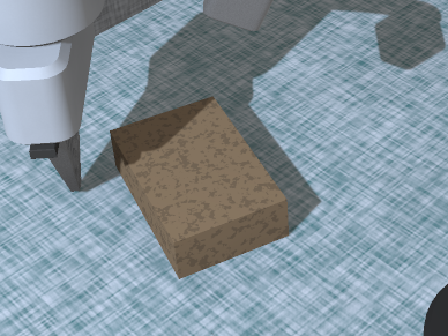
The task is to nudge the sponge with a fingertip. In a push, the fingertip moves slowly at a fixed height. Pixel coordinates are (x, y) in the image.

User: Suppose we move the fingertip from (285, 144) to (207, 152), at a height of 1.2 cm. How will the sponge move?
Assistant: It slides, and turns counterclockwise by about 20° (seen from above).
